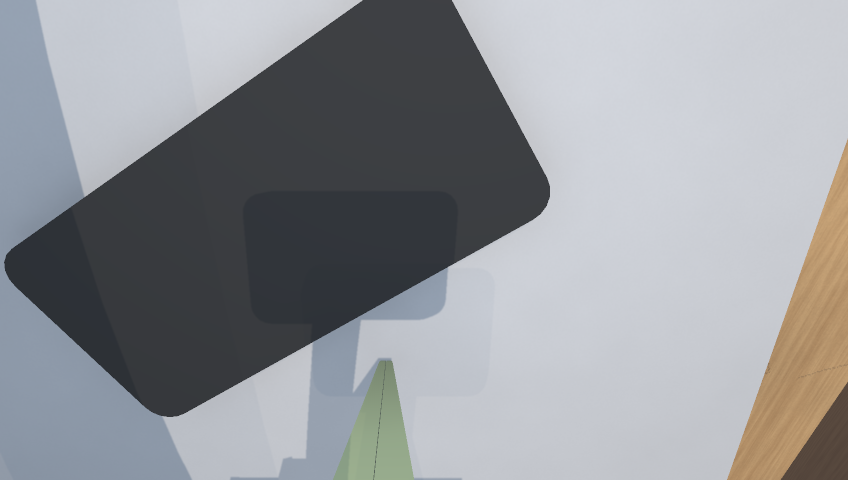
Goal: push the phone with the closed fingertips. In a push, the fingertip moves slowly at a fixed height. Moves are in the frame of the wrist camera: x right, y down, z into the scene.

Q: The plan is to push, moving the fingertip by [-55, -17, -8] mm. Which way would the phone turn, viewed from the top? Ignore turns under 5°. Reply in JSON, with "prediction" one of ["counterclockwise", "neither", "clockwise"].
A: {"prediction": "clockwise"}
